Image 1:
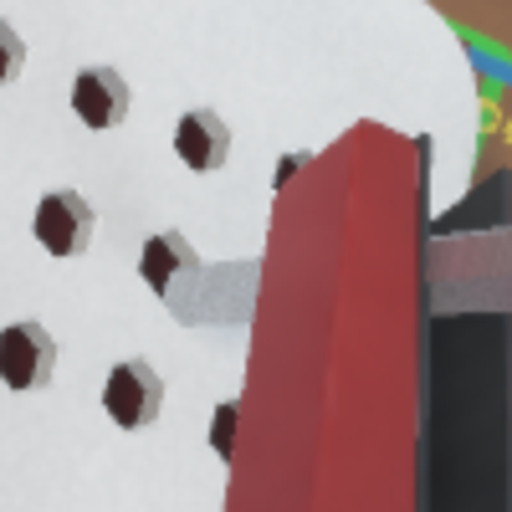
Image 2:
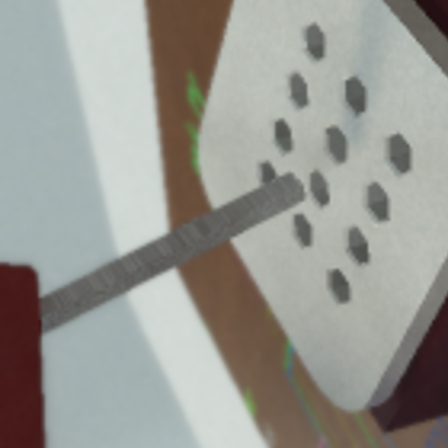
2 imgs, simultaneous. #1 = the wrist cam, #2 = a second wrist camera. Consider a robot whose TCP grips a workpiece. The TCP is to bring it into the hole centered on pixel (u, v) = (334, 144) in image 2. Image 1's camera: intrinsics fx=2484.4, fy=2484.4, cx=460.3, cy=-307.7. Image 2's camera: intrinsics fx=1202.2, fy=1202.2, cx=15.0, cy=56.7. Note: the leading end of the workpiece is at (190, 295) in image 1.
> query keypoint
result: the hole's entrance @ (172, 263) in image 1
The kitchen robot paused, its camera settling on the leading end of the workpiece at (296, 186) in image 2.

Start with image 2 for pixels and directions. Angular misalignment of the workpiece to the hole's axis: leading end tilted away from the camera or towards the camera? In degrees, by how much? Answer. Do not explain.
Towards, 3°
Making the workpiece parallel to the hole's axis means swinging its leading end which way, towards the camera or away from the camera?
Away
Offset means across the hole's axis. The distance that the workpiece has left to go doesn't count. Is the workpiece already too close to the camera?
Yes
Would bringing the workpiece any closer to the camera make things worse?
Yes
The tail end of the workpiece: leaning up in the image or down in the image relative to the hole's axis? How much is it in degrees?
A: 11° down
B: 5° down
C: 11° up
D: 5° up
A
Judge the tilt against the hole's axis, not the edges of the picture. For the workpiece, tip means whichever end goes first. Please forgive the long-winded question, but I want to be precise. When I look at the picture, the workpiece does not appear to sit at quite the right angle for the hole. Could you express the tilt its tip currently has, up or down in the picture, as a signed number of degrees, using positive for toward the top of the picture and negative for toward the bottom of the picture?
+11°
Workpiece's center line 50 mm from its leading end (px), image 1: (499, 269)
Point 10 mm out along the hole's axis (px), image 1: (242, 245)
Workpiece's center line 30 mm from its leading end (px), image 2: (74, 299)
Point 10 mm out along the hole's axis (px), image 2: (261, 162)
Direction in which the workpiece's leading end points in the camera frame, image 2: [0.88, -0.39, 0.27]
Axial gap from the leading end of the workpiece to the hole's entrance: 7.0 mm
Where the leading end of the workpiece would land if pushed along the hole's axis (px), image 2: (347, 173)
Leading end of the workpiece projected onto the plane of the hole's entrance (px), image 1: (141, 306)
